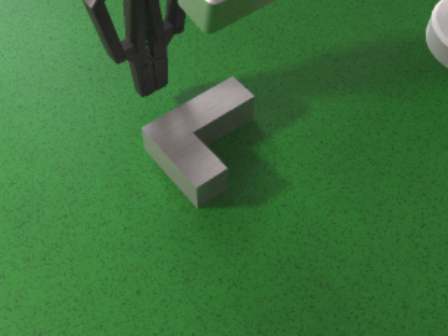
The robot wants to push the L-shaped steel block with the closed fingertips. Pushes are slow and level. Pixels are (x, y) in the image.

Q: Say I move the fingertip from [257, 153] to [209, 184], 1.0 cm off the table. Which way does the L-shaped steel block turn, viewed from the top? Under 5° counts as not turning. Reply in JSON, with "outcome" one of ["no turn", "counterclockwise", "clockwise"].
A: {"outcome": "clockwise"}
